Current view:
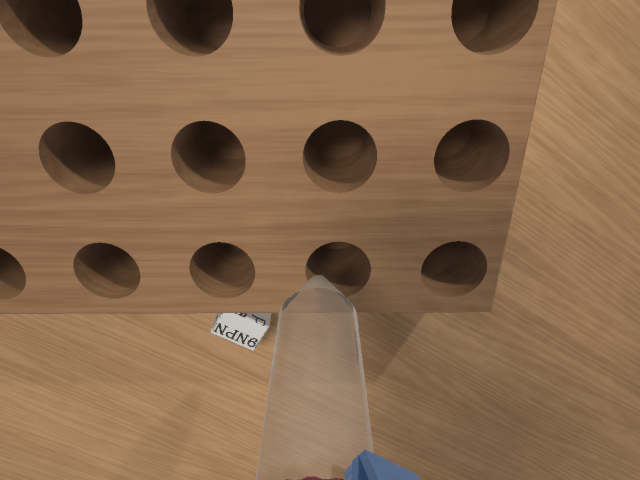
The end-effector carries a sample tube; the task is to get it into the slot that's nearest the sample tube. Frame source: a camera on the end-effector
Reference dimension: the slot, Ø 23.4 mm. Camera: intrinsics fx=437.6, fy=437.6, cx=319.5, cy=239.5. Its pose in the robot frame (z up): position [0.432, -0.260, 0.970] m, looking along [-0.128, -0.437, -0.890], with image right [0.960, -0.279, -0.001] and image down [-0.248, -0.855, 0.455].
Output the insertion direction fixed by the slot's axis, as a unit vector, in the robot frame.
[0.00, 0.00, -1.00]
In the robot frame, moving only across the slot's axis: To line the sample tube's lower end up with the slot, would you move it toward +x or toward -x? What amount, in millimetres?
+x, 5.4 mm
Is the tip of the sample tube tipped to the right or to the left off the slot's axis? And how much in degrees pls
0 deg
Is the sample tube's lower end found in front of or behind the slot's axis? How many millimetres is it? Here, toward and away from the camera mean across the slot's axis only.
In front, 4.9 mm
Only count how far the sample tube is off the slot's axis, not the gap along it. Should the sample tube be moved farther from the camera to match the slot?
Yes
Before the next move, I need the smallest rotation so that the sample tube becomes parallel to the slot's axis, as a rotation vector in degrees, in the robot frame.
[0, 0, 0]
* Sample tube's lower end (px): (318, 282)
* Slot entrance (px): (338, 270)
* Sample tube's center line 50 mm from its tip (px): (317, 405)
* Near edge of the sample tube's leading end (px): (317, 274)
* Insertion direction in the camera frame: [0.00, -0.46, 0.89]
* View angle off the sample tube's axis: 33 deg
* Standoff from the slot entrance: 14.9 mm
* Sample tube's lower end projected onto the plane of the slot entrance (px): (318, 259)
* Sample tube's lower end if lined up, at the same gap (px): (339, 294)
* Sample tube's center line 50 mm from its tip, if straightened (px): (317, 405)
